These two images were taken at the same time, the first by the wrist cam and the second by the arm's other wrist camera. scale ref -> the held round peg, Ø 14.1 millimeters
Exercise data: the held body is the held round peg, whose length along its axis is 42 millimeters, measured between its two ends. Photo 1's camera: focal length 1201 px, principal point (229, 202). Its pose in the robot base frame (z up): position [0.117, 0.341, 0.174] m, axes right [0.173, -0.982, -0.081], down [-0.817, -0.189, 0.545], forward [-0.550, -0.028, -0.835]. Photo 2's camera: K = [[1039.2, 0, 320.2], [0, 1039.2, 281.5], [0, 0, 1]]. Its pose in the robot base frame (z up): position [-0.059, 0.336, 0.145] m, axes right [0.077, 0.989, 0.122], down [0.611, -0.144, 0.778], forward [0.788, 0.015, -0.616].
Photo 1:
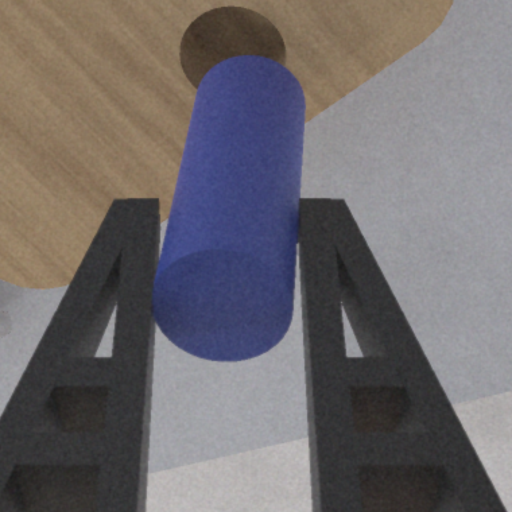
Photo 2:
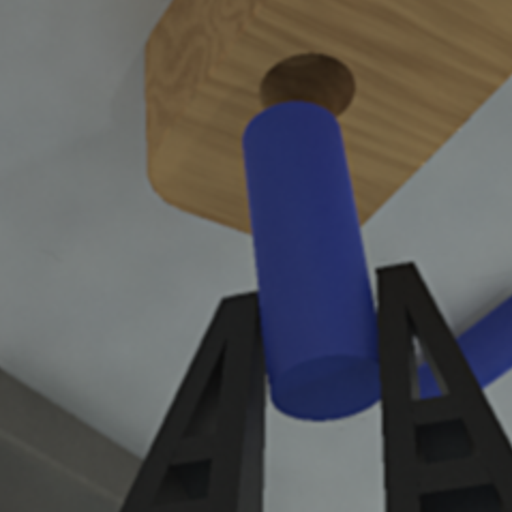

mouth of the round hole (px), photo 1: (232, 55)
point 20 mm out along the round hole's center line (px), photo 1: (219, 129)
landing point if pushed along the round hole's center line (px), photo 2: (284, 89)
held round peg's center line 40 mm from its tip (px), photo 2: (328, 377)
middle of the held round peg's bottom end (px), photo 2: (291, 139)
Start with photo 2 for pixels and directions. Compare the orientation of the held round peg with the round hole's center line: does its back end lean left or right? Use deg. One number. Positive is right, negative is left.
0
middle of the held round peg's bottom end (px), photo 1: (250, 105)
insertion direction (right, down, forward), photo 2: [-0.12, -0.78, 0.62]
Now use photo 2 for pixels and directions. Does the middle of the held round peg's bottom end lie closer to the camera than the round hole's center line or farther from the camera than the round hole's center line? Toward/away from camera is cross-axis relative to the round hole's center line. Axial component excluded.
closer
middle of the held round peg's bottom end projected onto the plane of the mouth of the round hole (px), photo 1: (255, 67)
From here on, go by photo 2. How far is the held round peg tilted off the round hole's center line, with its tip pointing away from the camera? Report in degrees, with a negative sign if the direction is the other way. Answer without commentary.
0
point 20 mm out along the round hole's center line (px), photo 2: (324, 189)
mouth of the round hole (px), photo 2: (307, 91)
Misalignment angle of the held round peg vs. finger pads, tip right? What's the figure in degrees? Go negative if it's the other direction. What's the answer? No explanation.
-5
